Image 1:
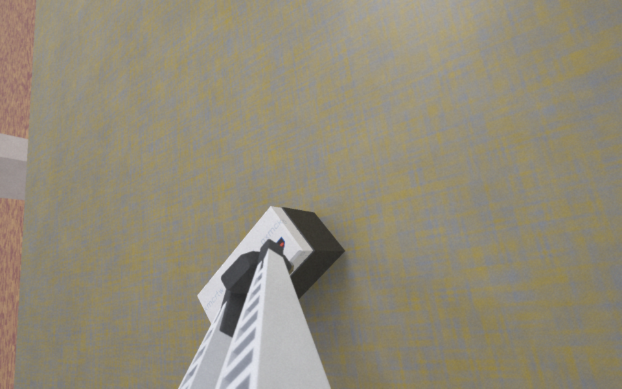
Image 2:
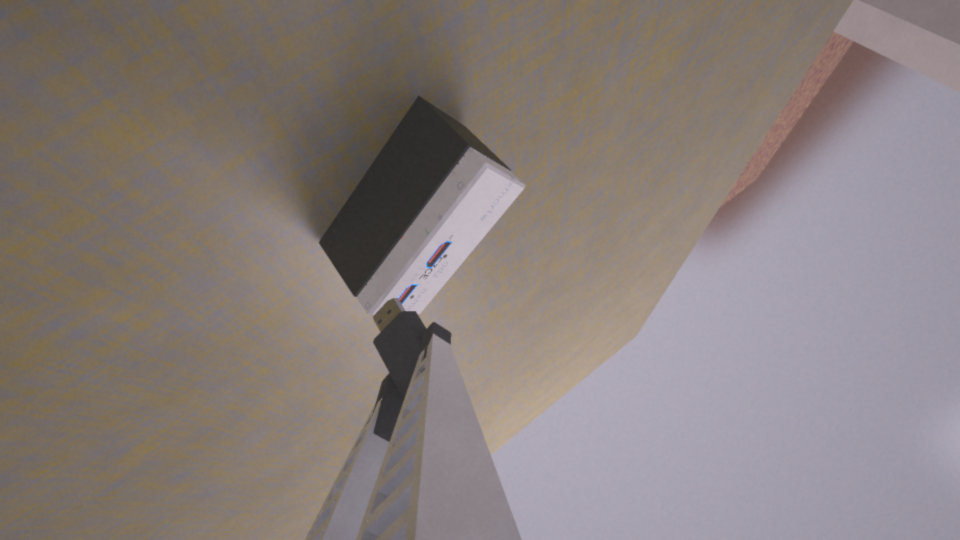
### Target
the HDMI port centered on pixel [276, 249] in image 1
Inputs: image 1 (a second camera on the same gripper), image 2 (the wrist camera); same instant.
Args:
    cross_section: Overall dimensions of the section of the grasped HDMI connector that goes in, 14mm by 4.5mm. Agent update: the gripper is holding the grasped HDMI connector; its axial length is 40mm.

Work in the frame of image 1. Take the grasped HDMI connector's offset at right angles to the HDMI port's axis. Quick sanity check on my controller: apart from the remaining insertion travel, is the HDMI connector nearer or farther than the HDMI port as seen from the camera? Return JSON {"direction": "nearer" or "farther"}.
{"direction": "nearer"}
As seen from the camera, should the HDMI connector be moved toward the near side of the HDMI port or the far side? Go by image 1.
far
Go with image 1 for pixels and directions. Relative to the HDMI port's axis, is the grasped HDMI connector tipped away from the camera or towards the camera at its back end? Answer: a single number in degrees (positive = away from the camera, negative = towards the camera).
-4
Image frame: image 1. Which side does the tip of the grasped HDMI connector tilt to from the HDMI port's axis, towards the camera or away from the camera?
away
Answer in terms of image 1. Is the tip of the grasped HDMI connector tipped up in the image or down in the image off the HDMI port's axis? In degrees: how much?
down, 4°
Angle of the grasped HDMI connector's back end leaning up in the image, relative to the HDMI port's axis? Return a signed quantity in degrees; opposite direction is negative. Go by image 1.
4
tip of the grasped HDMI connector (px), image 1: [285, 273]
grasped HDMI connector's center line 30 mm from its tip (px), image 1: [249, 272]
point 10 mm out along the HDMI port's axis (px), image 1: [264, 249]
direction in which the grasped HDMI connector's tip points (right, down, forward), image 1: [0.50, 0.20, 0.84]
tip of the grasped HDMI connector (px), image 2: [383, 308]
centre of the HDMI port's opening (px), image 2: [404, 296]
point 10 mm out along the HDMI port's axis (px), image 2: [415, 312]
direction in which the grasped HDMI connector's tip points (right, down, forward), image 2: [-0.54, -0.75, 0.39]
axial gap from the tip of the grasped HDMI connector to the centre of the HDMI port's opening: 7.1 mm
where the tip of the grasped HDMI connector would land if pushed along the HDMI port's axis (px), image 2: [375, 296]
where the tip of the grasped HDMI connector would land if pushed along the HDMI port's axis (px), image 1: [293, 273]
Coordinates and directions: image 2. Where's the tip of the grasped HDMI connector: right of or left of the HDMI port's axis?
left
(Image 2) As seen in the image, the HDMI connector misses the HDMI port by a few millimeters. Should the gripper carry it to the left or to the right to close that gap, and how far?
To the right, 9.9 mm
